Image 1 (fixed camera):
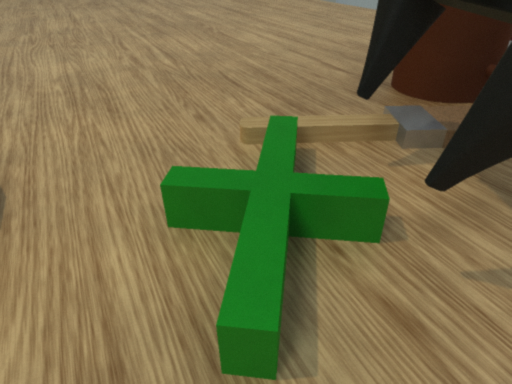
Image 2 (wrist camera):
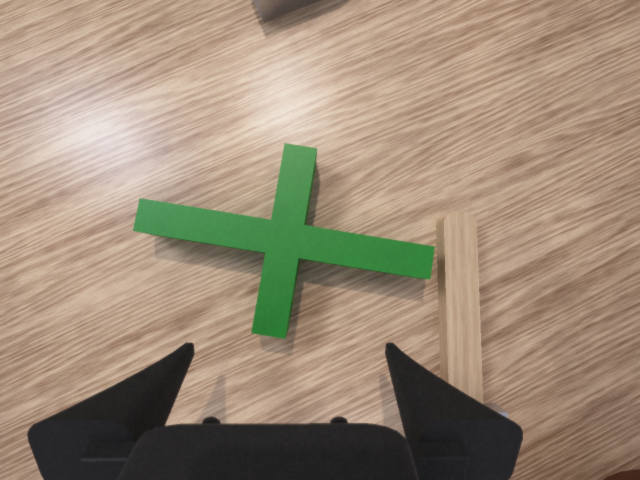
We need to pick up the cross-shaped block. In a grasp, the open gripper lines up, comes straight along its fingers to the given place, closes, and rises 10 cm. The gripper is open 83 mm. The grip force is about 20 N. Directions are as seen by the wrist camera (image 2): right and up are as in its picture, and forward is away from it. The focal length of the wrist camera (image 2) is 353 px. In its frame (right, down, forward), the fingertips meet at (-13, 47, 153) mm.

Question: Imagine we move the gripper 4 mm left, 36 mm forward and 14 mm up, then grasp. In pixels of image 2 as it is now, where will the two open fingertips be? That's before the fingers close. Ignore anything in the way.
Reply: (211, 300) and (366, 300)

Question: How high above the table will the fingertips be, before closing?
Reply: 9 mm

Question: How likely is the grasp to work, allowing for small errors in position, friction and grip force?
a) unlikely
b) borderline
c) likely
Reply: c
